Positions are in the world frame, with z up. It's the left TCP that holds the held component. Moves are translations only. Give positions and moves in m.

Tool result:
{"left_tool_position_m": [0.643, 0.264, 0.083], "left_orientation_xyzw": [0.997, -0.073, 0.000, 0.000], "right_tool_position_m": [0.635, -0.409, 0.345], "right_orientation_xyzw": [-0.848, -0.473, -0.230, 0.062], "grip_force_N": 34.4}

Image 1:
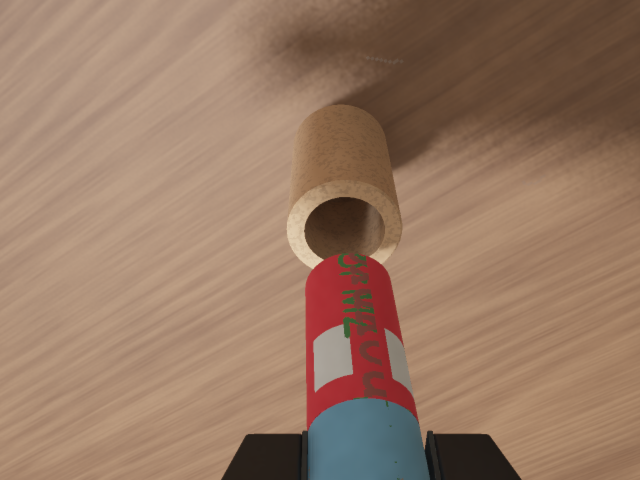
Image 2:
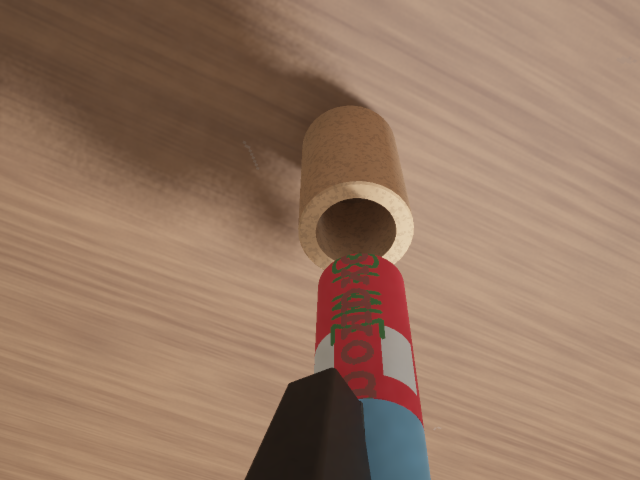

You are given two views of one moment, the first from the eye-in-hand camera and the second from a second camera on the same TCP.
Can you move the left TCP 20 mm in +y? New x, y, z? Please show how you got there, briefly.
Now at [0.643, 0.264, 0.083]
Move by [0.000, 0.020, 0.000]
x: 0.643 + 0.000 = 0.643
y: 0.264 + 0.020 = 0.284
z: 0.083 + 0.000 = 0.083
=> [0.643, 0.284, 0.083]
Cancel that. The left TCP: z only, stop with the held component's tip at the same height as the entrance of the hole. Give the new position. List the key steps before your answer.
Now at [0.643, 0.264, 0.083]
Move by [0.000, 0.000, -0.016]
x: 0.643 + 0.000 = 0.643
y: 0.264 + 0.000 = 0.264
z: 0.083 - 0.016 = 0.067
=> [0.643, 0.264, 0.067]
